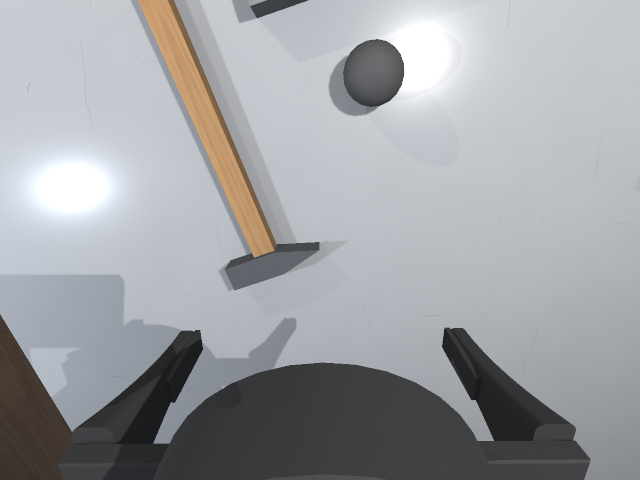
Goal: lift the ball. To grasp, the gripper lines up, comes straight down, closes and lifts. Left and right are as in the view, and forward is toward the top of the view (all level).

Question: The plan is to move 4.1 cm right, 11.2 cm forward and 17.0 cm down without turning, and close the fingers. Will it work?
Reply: Yes.
